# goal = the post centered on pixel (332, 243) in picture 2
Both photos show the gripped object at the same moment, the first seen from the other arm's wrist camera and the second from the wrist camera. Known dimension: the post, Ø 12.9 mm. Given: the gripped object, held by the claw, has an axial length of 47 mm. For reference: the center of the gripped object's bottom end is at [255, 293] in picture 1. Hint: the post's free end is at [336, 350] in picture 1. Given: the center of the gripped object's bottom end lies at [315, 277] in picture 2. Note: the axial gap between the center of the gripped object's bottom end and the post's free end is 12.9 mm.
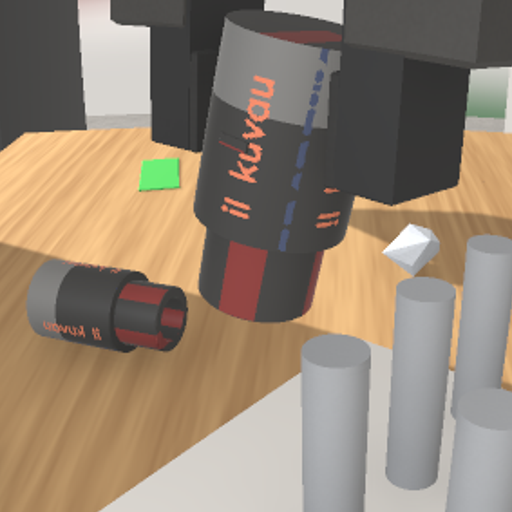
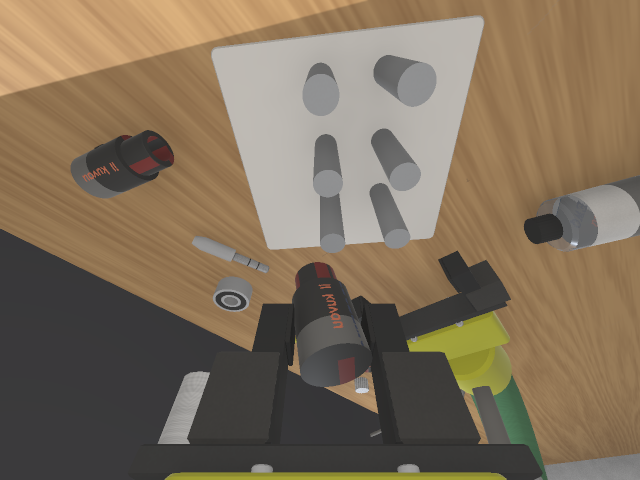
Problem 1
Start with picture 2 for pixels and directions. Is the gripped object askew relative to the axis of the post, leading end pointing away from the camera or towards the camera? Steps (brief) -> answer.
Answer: If it were straight, the gripped object would be seen about 47° from end-on
It's seen about 42° from end-on
Its rear end leans 47 - 42 = 5° towards the camera, so its leading end points away from the camera
Answer: away

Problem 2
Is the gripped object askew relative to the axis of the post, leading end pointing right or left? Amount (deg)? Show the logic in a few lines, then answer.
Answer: Leading end at [315, 277]
30 mm back along its center line: [327, 327]
If it were straight, that would be at [313, 332]
The difference has a component of 13.4 px right
At about 2.47 px/mm, that's 13.4 / 2.47 = 5.4 mm
Its rear end leans asin(5.4 / 30) = 10° that way, so its leading end points left
Answer: left, 10°

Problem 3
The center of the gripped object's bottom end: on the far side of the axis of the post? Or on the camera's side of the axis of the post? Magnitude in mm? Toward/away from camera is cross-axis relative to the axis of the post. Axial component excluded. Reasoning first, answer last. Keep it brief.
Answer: Picture 2: leading end at [315, 277], post at [332, 243]
Picture 1: leading end at [255, 293], post at [336, 350]
Let g be the gap along the axis, d the offset away from picture 2's camera, and s the offset to the right in picture 2
s ≈ -9.3 mm
In picture 2 it looks 16.5 mm out along the axis: 0.64 g + 0.77 d + 0.04 s = 16.5
In picture 1 it looks 9.8 mm out along the axis: 0.87 g - 0.38 d - 0.31 s = 9.8
Solving: g = 12.9 mm, d = 11.2 mm
Answer: far side, 11.2 mm

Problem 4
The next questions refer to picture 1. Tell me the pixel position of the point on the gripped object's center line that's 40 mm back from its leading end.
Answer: [300, 71]

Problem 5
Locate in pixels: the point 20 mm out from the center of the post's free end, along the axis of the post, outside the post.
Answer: [338, 249]

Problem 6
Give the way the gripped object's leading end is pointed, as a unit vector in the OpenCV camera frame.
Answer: [-0.22, 0.80, 0.55]

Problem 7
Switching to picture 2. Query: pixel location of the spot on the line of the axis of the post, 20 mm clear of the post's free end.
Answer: [334, 272]

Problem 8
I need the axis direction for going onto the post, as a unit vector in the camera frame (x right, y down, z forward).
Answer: [0.00, -0.63, 0.78]

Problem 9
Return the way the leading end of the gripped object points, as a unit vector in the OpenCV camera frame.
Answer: [-0.18, -0.54, 0.82]

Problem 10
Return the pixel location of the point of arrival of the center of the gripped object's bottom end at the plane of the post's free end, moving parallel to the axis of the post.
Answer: [315, 260]

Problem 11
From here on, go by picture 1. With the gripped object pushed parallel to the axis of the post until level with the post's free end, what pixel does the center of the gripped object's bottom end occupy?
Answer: [257, 357]
